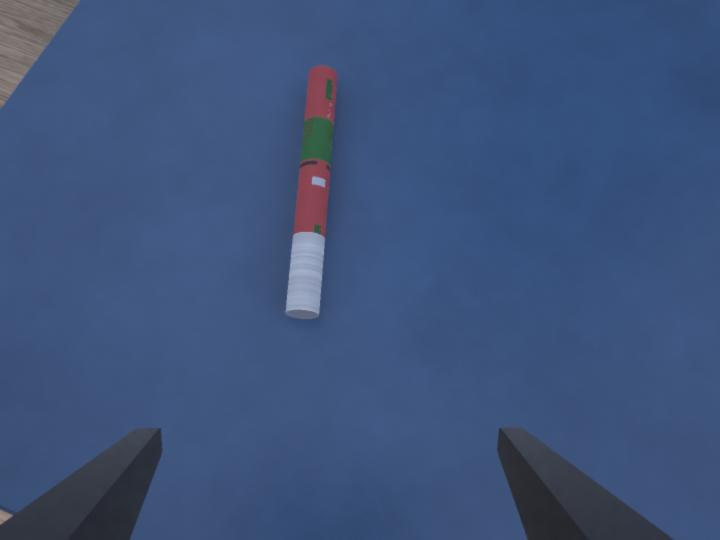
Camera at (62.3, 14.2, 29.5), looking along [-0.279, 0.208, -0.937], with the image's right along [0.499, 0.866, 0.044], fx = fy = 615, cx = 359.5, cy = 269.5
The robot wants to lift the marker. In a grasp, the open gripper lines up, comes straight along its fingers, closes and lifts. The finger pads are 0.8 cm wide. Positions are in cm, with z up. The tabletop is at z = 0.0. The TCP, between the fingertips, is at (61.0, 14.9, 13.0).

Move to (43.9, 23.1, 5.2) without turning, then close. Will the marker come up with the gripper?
No
